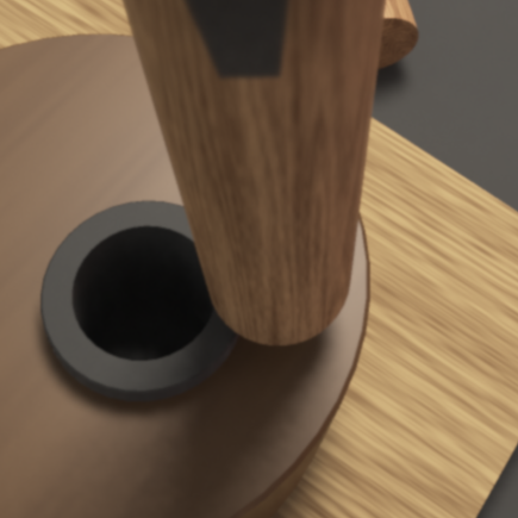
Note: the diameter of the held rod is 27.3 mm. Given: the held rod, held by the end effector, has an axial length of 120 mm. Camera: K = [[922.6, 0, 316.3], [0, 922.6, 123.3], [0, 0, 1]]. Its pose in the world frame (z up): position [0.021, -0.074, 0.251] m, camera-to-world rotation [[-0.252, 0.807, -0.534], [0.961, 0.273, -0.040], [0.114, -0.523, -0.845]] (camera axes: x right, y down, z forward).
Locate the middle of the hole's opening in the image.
[145, 290]
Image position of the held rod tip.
[279, 274]
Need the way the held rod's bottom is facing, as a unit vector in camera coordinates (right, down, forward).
[-0.01, 0.48, 0.88]
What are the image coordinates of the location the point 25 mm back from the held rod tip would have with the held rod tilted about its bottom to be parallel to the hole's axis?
[291, 217]
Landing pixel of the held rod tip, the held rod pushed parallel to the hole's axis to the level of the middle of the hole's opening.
[276, 288]
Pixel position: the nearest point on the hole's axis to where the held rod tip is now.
[143, 276]
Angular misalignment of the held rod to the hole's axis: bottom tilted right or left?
right
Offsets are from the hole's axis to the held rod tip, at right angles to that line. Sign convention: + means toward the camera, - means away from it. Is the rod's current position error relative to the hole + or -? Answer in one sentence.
The error is -.
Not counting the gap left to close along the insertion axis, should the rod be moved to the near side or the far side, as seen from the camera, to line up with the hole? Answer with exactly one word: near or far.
near
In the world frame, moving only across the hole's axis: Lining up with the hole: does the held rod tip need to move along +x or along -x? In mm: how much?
8 mm +x
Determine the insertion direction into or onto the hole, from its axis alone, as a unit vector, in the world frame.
[0.00, 0.00, -1.00]
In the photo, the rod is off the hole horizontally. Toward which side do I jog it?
The left side
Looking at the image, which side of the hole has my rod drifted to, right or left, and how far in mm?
Right, 25 mm
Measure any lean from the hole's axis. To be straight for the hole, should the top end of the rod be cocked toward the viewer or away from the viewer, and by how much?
Away from the viewer, 3°
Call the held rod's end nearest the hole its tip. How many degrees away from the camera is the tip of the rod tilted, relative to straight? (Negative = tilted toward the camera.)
3°
